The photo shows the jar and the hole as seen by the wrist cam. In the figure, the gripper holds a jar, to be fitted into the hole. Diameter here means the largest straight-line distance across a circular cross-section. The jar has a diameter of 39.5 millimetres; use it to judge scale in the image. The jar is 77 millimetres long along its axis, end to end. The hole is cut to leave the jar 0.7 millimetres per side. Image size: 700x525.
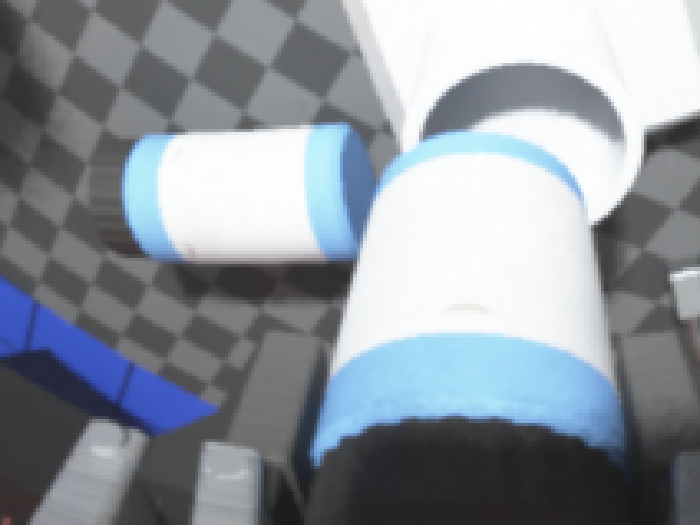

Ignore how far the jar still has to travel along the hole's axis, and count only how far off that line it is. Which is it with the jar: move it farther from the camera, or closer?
Move it closer to the camera, 7.7 mm.

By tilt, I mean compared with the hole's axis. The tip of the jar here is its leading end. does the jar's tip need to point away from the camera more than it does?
yes

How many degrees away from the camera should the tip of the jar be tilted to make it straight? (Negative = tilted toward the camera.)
2°
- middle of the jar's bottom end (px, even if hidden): (480,210)
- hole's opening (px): (523,153)
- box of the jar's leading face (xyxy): [386, 135, 574, 275]
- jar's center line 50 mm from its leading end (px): (473,411)
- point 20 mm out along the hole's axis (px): (527,209)
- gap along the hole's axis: 9.0 mm
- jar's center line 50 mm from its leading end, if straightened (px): (476,402)
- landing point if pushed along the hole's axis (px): (481,185)
